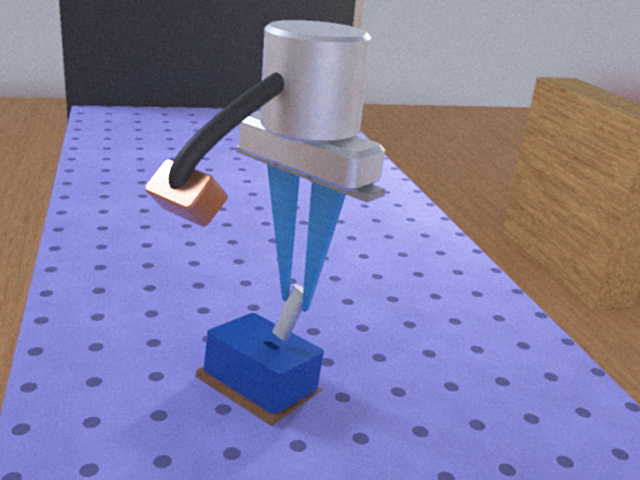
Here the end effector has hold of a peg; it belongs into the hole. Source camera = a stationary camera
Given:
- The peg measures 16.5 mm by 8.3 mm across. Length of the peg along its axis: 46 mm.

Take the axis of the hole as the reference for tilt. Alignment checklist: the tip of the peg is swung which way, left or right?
left

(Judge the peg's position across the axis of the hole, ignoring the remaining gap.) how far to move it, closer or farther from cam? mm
closer, 3.4 mm

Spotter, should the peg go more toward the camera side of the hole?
Yes

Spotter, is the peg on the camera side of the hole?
No

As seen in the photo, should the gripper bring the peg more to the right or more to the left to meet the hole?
It should bring it more to the left.

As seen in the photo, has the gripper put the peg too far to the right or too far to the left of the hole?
It has put it too far to the right.
